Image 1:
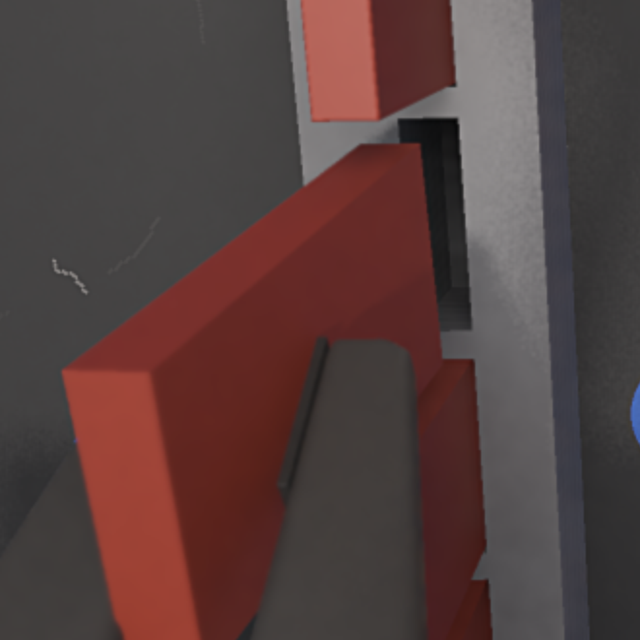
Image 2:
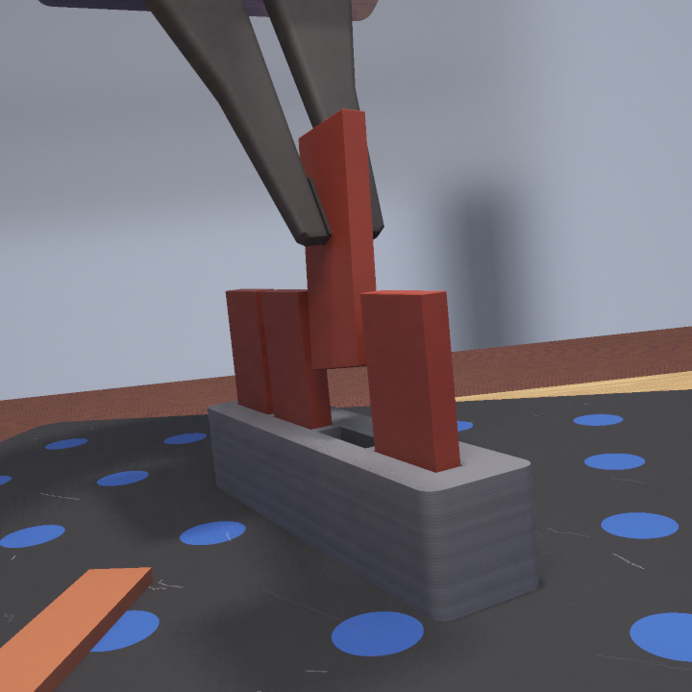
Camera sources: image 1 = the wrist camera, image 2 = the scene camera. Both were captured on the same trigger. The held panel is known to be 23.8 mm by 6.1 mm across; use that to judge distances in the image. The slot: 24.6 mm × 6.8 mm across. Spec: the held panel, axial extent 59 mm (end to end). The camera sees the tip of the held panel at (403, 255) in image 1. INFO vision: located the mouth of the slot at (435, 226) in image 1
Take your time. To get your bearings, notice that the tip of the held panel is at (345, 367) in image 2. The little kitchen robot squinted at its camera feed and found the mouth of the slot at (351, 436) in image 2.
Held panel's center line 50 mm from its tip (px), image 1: (194, 471)
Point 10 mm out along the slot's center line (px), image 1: (417, 243)
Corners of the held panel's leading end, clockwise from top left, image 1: (361, 142), (420, 143), (443, 362), (388, 361)
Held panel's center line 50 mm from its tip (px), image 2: (332, 162)
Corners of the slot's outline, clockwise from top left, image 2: (316, 431), (340, 426), (390, 442), (365, 448)
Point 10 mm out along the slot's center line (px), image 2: (347, 396)
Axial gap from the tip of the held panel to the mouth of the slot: 17.1 mm
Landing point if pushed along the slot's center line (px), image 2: (351, 436)
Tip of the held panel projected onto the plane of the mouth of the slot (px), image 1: (436, 225)
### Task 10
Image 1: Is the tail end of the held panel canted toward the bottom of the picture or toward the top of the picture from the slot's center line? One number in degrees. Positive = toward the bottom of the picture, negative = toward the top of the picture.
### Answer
7
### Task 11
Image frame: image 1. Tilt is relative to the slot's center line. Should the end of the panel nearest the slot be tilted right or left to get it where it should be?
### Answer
left
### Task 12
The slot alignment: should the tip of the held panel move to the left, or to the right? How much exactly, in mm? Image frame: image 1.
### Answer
0.0 mm
